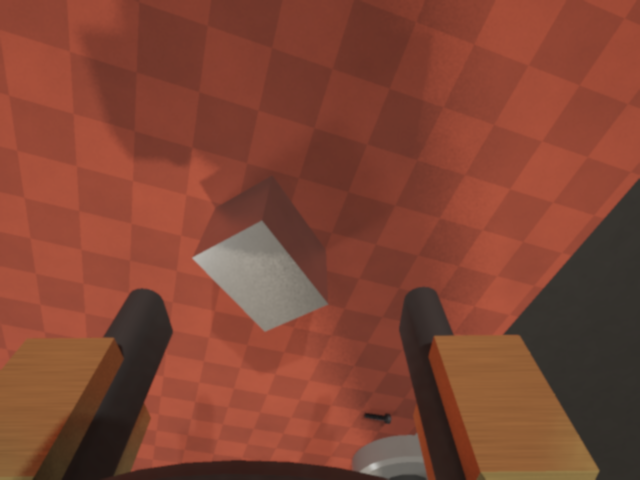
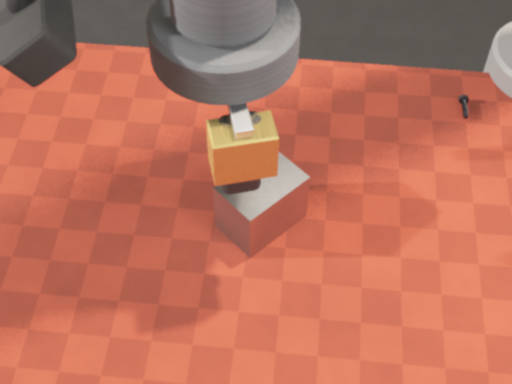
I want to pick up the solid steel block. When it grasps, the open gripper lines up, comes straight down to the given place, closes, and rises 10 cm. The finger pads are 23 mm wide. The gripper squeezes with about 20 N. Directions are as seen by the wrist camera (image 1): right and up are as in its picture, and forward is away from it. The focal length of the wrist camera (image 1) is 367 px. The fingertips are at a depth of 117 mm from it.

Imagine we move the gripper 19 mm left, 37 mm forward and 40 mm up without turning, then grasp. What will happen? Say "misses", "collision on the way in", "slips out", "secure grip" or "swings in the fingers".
slips out

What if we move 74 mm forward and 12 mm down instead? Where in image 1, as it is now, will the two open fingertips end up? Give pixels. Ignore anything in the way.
(227, 308) and (369, 307)

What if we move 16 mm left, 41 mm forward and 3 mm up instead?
(170, 288) and (343, 287)

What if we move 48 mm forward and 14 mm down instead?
(213, 323) and (377, 322)

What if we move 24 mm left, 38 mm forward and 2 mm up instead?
(148, 292) and (324, 291)

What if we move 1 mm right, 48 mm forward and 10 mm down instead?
(214, 314) and (378, 313)

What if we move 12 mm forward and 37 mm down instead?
(182, 415) and (393, 413)

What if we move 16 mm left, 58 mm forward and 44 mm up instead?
(184, 198) and (340, 197)
